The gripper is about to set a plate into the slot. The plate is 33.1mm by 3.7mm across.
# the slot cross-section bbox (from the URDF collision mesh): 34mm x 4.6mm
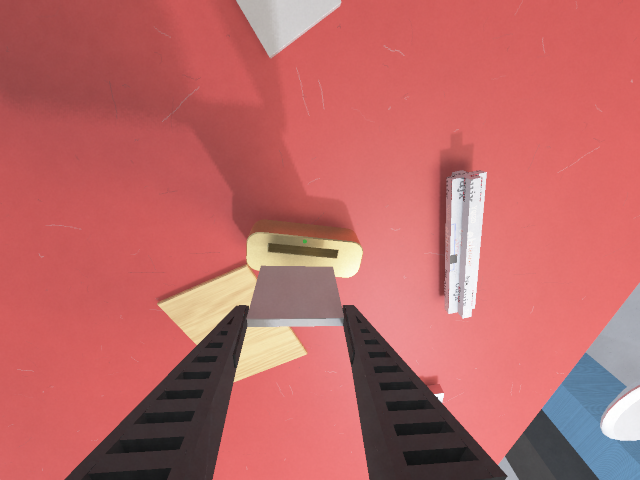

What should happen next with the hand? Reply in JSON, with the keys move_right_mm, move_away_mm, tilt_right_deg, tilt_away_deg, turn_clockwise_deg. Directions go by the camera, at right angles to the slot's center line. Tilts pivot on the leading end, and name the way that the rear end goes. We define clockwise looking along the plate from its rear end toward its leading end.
{"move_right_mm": 2.9, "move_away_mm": -4.9, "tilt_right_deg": 0, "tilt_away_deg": 1, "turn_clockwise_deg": 5}

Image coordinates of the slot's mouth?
[303, 250]

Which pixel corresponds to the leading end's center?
[297, 269]

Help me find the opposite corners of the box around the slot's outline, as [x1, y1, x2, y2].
[267, 243, 338, 258]

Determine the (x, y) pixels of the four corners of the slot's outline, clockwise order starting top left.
[268, 243], [338, 250], [336, 258], [267, 251]

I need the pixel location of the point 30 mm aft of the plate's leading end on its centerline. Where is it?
[296, 312]

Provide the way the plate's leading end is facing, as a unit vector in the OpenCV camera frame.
[-0.09, -0.43, 0.90]

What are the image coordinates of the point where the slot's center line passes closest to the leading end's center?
[303, 260]

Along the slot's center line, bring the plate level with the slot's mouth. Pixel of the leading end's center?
[297, 259]
